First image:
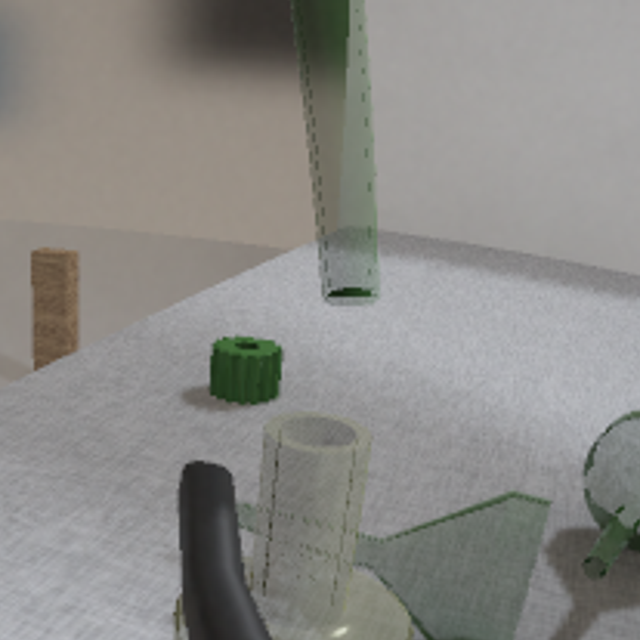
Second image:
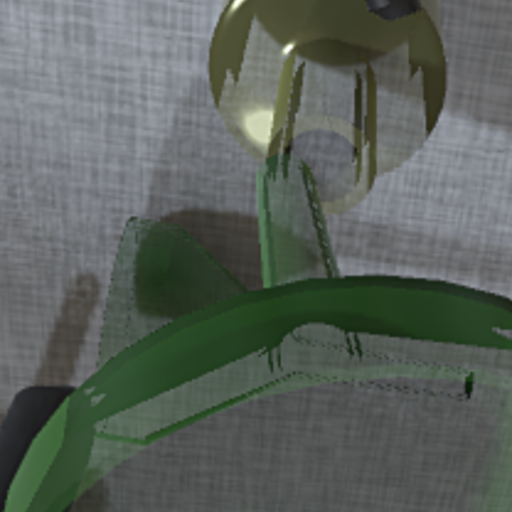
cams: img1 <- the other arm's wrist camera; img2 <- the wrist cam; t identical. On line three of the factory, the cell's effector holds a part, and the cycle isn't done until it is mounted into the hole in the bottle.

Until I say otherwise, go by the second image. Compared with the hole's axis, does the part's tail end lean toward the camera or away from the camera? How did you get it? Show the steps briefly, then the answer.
If it were straight, the part would be seen about 27° from end-on
It's seen about 24° from end-on
Its tail end leans 27 - 24 = 3° toward the camera, so its tip points away from the camera
=> toward
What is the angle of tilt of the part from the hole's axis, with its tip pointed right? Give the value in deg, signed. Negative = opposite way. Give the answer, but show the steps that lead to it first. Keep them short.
Tip at (285, 180)
50 mm back along its center line: (327, 427)
If it were straight, that would be at (248, 453)
The difference has a component of 76.0 px right
At about 12.1 px/mm, that's 76.0 / 12.1 = 6.3 mm
Its tail end leans asin(6.3 / 50) = 7° that way, so its tip points left
=> -7
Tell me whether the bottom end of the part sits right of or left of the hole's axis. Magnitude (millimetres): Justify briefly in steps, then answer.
Tip at (285, 180), hole at (321, 166)
Gap along the axis ≈ 20.9 mm
Pushed straight in, it lands at (294, 108)
Its miss has a component of 32.8 px left
Scale that way ≈ 7.52 px/mm
Offset = 32.8 / 7.52 = 4.4 mm
=> 4.4 mm left
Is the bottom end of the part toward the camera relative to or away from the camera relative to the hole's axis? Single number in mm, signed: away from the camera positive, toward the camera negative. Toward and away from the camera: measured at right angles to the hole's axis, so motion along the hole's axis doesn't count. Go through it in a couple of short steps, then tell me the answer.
The second image: tip at (285, 180), hole at (321, 166)
The first image: tip at (350, 299), hole at (318, 431)
Let g be the gap along the axis, d the offset away from the second image's camera, and s the offset to the right in the second image
s ≈ -4.4 mm
In the second image it looks 2.1 mm out along the axis: 0.44 g + 0.9 d + 0.03 s = 2.1
In the first image it looks 16.1 mm out along the axis: 0.93 g + 0.36 d + 0.09 s = 16.1
Solving: g = 20.7 mm, d = -7.6 mm
=> -7.6
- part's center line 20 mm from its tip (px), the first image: (339, 131)
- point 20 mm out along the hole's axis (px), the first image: (332, 289)
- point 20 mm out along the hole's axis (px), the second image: (315, 239)
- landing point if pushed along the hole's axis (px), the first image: (333, 458)
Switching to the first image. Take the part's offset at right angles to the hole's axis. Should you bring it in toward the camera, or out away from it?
Out away from it
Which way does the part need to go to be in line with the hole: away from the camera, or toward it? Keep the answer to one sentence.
It needs to go away from the camera.
